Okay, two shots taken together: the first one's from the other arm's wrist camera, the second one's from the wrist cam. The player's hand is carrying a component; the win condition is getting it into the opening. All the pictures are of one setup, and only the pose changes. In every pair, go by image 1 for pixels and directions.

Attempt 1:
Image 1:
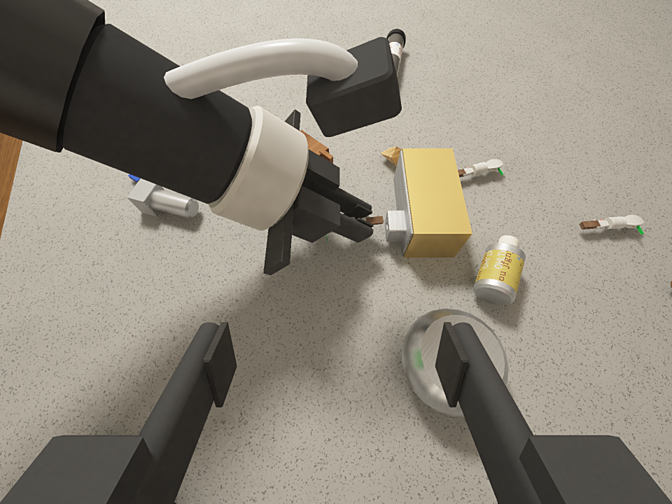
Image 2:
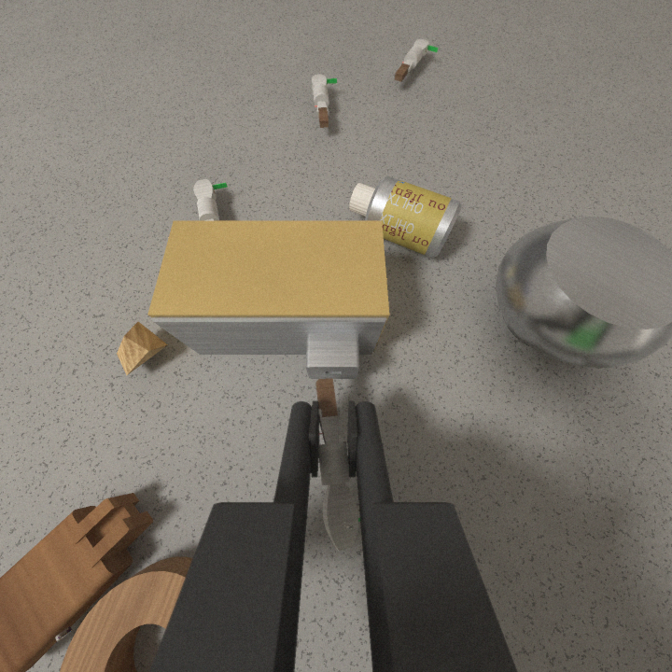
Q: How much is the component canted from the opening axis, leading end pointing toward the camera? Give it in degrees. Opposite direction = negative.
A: -4
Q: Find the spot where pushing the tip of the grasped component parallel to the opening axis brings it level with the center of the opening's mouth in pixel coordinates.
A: (387, 219)

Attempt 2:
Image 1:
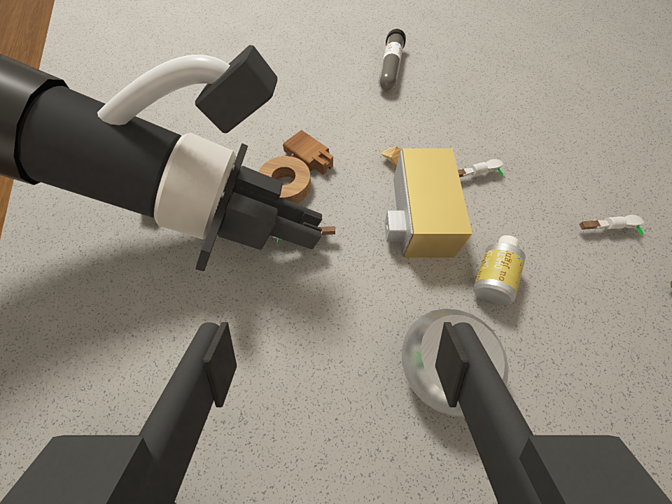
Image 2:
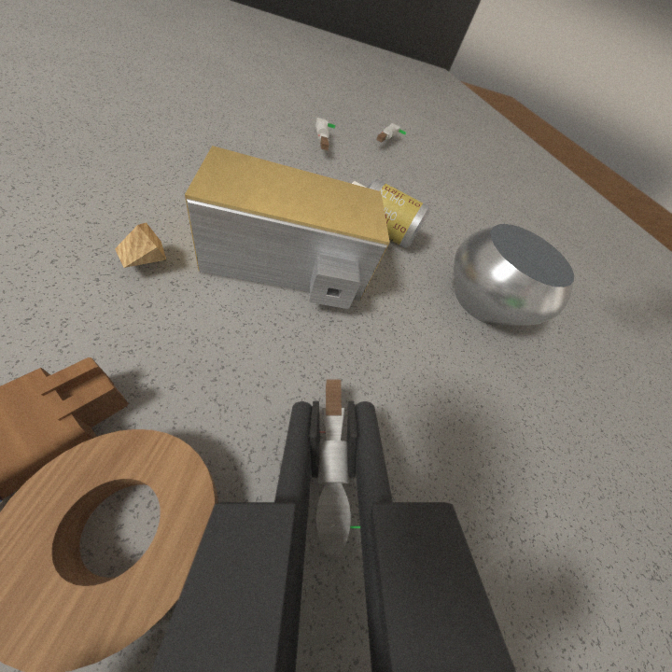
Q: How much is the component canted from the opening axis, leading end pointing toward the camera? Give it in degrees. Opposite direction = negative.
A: 2
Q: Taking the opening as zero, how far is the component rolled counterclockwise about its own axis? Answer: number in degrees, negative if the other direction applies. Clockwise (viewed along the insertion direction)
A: 15
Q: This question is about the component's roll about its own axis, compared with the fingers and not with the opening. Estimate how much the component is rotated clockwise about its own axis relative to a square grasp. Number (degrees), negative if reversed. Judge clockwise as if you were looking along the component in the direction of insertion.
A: 0
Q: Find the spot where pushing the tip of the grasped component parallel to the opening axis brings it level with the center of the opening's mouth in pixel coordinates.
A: (386, 230)

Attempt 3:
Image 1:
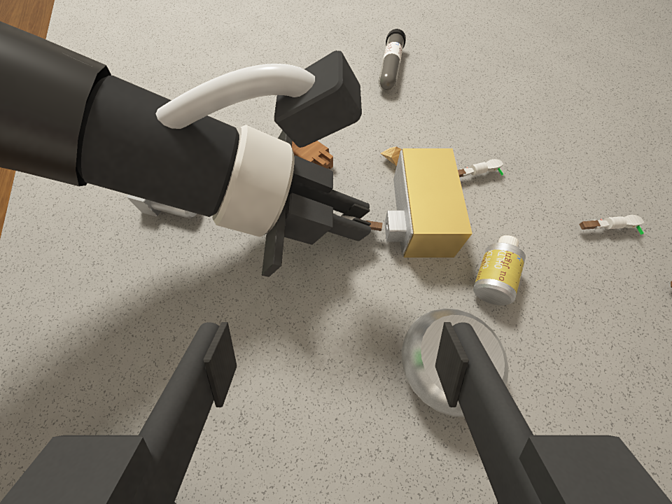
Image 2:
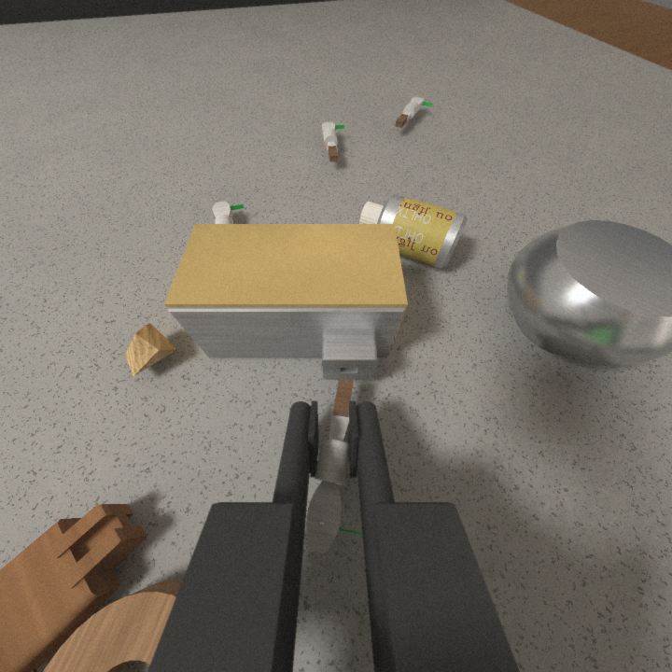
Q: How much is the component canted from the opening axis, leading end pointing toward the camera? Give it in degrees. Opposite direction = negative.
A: 6
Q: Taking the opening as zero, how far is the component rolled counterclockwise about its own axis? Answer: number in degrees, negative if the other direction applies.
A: 0
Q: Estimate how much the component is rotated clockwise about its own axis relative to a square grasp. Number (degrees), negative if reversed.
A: 0
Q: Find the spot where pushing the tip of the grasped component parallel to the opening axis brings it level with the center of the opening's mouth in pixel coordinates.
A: (386, 226)

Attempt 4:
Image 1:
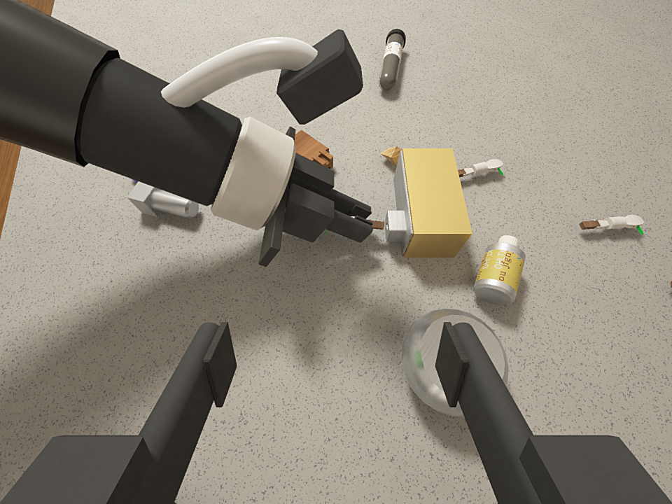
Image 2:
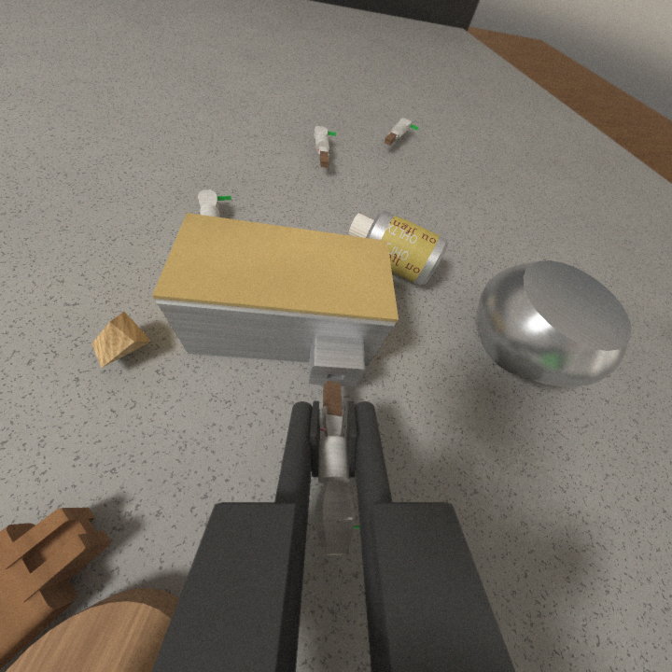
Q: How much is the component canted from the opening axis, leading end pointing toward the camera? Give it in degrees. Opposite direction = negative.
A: -8
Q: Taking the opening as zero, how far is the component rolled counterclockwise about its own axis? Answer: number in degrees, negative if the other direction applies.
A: -17
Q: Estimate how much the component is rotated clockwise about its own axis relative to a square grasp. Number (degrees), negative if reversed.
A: 27
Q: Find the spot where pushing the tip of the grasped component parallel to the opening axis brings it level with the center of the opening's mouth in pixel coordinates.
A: (386, 225)

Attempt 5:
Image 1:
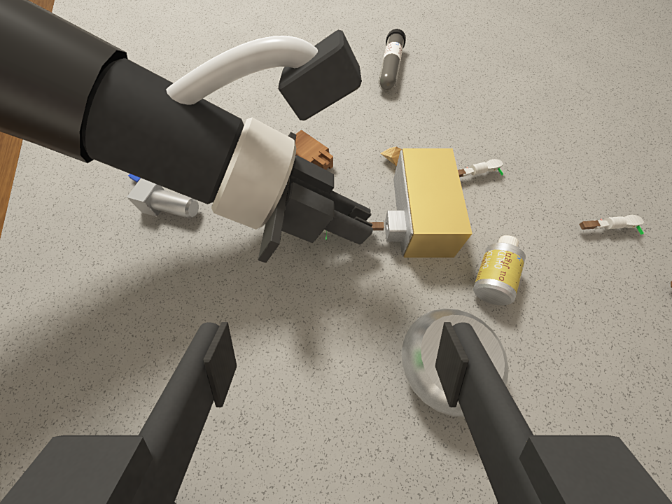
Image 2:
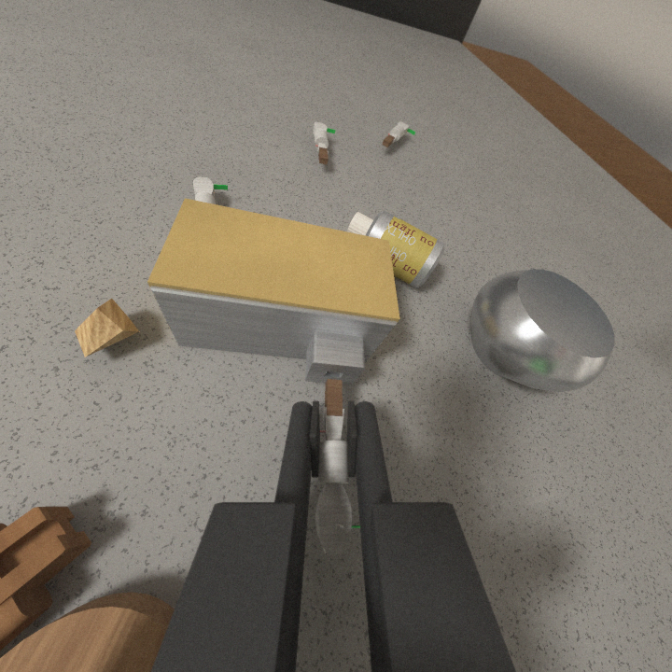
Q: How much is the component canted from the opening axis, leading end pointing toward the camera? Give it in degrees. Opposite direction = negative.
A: 0
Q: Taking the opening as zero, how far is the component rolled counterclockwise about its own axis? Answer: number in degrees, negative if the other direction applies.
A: 0
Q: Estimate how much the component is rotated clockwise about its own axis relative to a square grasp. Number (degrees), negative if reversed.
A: 14
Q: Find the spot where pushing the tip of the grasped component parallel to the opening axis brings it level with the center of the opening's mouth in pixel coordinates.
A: (386, 226)

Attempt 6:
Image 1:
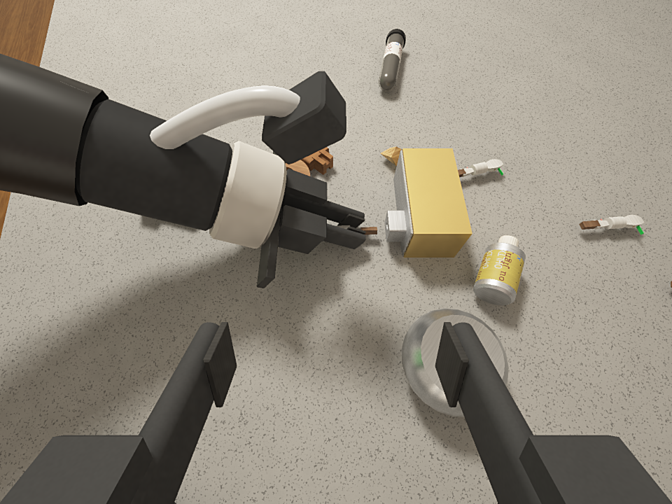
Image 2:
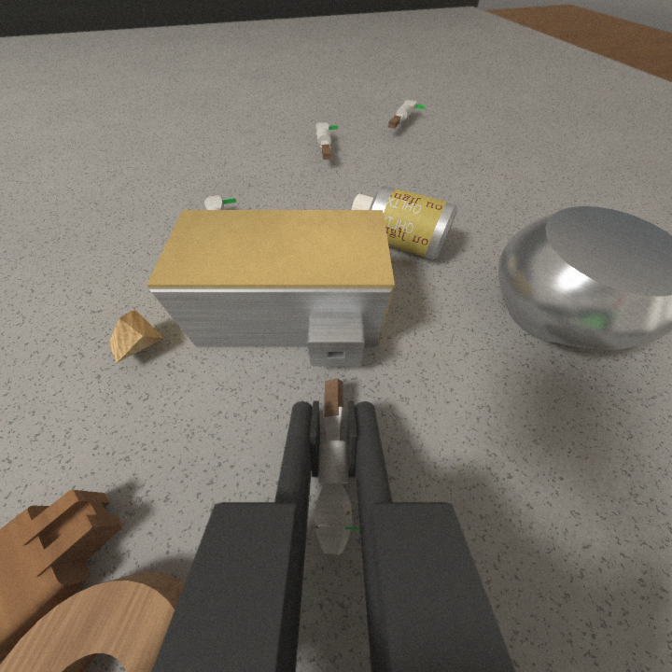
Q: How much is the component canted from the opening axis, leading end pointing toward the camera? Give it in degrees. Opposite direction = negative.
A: 2
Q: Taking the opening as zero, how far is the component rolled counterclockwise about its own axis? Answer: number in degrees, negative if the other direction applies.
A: 29
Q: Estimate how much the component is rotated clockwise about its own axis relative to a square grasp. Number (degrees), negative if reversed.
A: -29
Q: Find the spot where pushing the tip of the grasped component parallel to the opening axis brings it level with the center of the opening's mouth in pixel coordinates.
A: (385, 230)
